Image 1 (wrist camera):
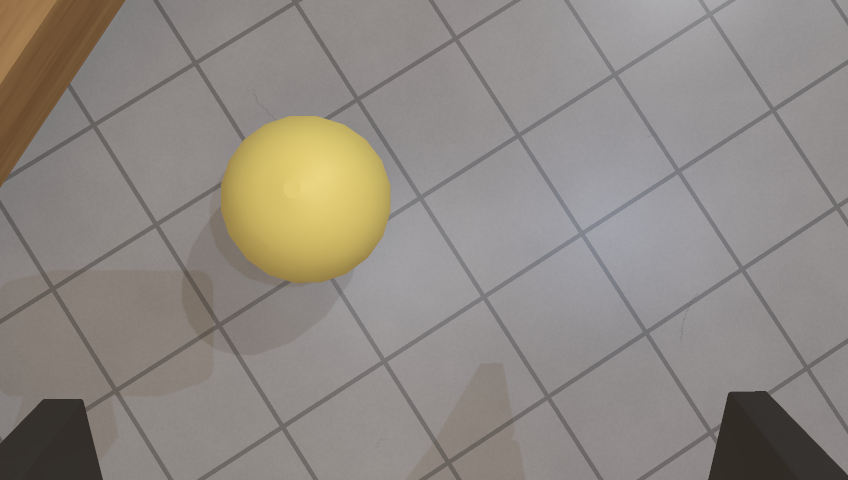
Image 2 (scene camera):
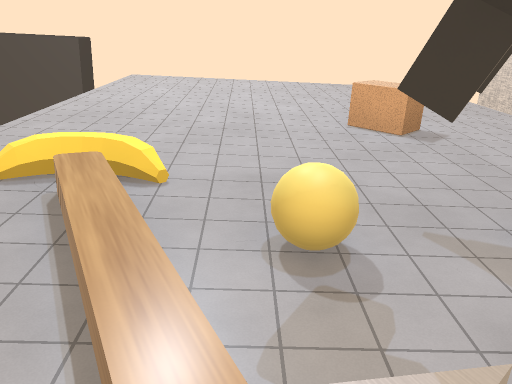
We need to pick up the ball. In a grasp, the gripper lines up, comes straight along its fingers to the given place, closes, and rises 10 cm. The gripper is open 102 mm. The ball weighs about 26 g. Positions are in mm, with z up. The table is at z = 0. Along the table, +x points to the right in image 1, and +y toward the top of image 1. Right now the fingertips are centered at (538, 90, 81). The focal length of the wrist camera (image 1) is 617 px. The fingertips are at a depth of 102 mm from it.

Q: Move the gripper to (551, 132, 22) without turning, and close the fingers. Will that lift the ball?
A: No

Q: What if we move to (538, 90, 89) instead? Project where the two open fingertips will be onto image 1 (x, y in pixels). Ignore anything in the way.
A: (70, 470) and (741, 461)

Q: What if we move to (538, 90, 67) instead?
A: (134, 434) and (679, 427)

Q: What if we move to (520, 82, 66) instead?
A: (33, 473) and (579, 466)
